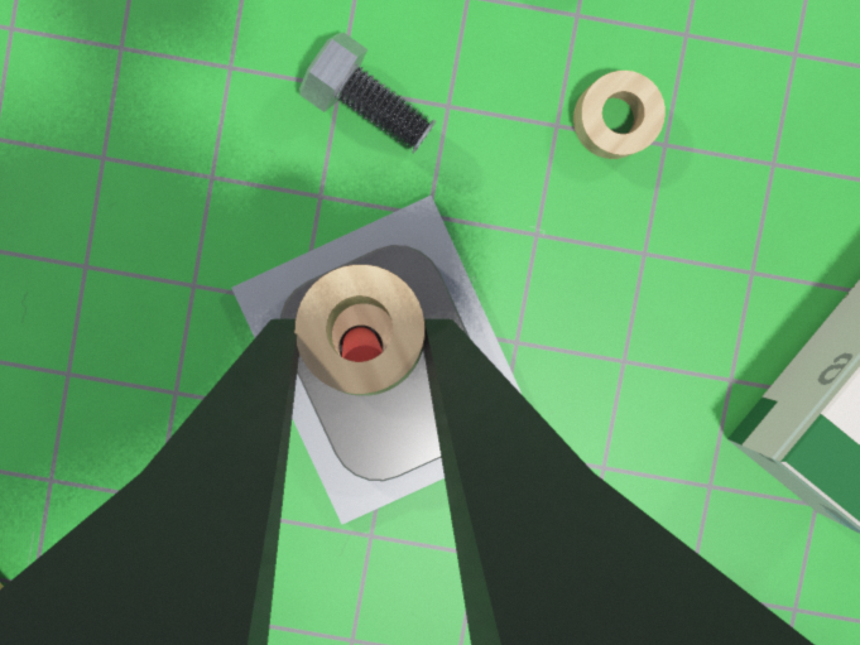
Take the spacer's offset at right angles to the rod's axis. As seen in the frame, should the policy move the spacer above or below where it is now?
Below
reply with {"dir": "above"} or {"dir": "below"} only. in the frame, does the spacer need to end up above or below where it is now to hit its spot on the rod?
{"dir": "below"}
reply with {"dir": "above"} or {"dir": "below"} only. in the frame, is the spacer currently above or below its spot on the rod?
{"dir": "above"}
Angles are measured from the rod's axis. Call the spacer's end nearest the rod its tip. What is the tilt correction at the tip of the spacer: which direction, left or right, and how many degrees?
Left, 5°
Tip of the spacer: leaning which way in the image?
Right
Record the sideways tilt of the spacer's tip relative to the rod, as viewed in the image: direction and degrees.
Right, 5°
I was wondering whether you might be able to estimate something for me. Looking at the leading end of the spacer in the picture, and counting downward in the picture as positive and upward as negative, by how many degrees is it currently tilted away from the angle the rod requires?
+10°
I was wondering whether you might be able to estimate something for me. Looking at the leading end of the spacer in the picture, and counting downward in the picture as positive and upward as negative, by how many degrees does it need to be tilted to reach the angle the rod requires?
-10°
